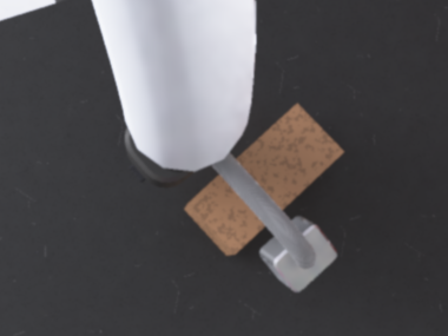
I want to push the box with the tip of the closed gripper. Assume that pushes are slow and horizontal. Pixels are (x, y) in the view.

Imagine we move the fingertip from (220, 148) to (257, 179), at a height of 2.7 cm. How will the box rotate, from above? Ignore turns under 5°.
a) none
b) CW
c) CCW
a
